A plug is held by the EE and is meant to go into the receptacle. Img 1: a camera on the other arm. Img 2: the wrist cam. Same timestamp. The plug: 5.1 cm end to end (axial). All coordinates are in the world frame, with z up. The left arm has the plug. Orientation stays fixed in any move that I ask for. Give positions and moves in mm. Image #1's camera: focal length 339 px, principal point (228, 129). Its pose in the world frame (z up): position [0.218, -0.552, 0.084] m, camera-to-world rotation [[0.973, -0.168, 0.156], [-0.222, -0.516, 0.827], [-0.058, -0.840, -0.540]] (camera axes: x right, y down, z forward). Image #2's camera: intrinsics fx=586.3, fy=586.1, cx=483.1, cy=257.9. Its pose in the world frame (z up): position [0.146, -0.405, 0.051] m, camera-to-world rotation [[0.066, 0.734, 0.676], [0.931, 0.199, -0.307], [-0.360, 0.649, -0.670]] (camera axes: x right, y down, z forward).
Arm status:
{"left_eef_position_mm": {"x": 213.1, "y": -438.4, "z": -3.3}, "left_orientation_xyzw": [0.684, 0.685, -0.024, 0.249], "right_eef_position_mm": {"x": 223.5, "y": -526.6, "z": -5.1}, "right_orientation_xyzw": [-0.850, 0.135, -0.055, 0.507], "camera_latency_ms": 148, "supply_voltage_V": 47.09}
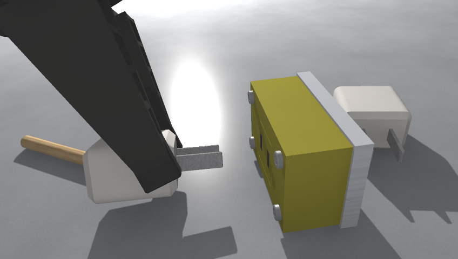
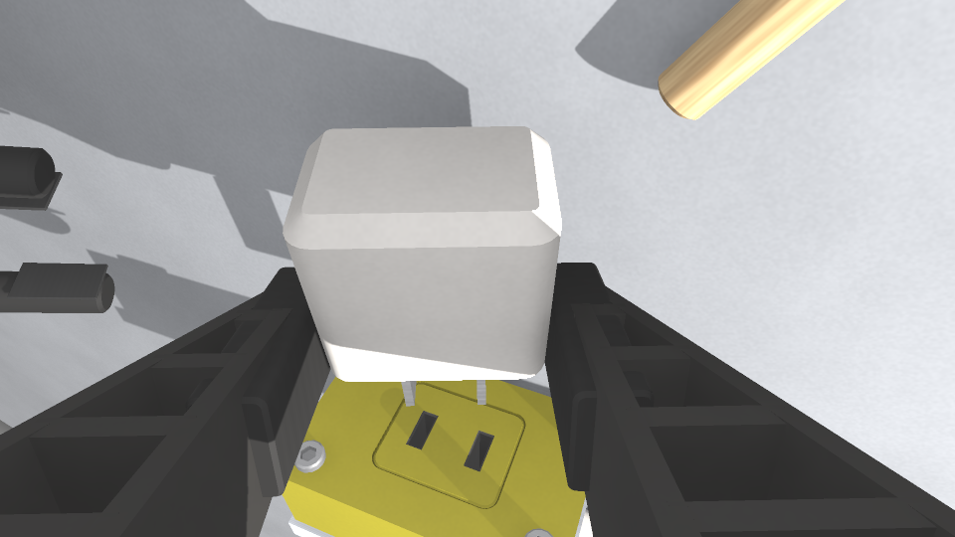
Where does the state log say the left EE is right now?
{"x": 213.1, "y": -438.4, "z": -3.3}
